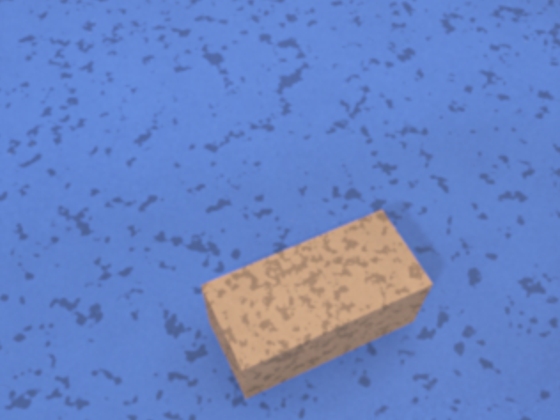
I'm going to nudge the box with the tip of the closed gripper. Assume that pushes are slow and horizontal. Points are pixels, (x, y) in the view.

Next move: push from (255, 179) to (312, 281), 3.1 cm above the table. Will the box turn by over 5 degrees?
No.
